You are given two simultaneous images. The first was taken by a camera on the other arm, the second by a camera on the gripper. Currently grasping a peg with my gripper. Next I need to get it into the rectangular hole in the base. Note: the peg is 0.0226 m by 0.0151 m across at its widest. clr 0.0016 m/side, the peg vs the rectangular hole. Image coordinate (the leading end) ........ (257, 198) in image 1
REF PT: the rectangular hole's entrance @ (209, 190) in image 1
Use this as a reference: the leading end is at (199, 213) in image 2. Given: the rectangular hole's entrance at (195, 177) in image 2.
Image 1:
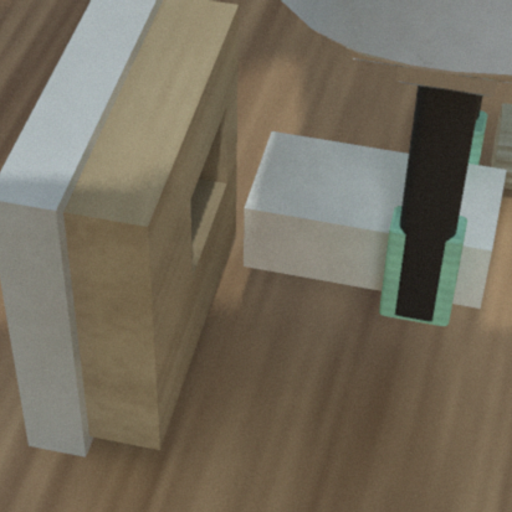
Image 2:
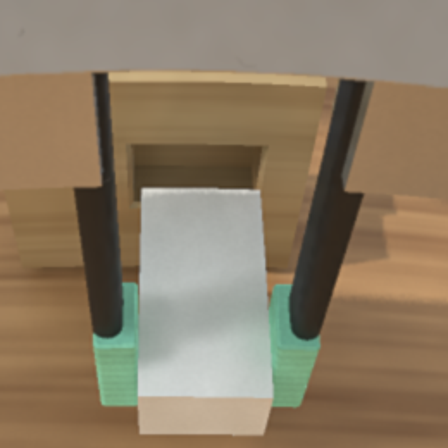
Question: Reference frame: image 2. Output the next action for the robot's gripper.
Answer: It's lined up and straight, so slide it straight in.
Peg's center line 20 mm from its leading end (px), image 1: (359, 215)
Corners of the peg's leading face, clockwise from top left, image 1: (271, 131), (269, 189), (243, 266), (244, 208)
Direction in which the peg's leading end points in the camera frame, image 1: [-0.97, -0.18, 0.14]
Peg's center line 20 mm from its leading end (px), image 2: (201, 294)
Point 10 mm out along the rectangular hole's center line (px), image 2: (196, 214)
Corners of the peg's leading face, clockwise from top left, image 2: (141, 188), (260, 190), (252, 236), (143, 235)
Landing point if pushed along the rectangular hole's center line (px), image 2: (198, 178)
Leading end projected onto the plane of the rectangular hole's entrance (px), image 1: (210, 190)

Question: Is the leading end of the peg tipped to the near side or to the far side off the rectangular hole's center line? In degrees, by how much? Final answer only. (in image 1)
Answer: 0°
